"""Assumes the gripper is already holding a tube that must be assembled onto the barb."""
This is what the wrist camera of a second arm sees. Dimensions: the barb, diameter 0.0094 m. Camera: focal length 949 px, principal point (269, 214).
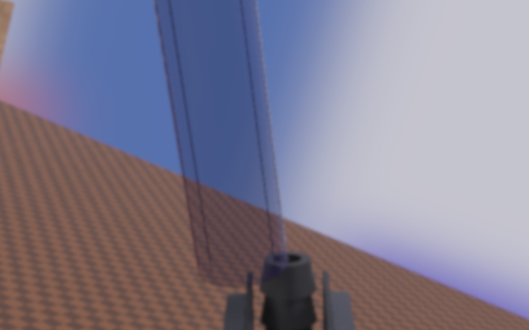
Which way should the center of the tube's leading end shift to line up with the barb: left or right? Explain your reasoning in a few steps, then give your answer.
Leading end at (243, 267), barb at (287, 258)
Gap along the axis ≈ 1.2 mm
Pushed straight on, it lands at (243, 274)
Its miss has a component of 44.3 px left
Scale that way ≈ 6.42 px/mm
Offset = 44.3 / 6.42 = 6.9 mm
Answer: right
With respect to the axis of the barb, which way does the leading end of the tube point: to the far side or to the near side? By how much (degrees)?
far side, 7°
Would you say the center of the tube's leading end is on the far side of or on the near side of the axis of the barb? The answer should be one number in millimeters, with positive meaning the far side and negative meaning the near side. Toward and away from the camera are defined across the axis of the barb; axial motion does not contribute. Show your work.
Leading end at (243, 267), barb at (287, 258)
Gap along the axis ≈ 1.2 mm
Pushed straight on, it lands at (243, 274)
Its miss has a component of 14.8 px to the near side
Scale that way ≈ 2.1 px/mm
Offset = 14.8 / 2.1 = 7.0 mm
Answer: -7.0
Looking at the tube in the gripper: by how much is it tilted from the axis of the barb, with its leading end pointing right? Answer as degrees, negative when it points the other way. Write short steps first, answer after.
Leading end at (243, 267)
30 mm back along its center line: (215, 76)
If it were straight, that would be at (236, 69)
The difference has a component of 20.0 px left
At about 7.08 px/mm, that's 20.0 / 7.08 = 2.8 mm
Its tail end leans asin(2.8 / 30) = 5° that way, so its leading end points right
Answer: 5
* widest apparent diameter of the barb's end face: 46 px
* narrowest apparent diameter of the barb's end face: 15 px
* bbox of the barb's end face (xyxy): [264, 251, 310, 265]
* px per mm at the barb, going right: 6.3
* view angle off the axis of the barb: 71°
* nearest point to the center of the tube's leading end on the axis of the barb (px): (287, 251)
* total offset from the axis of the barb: 9.9 mm
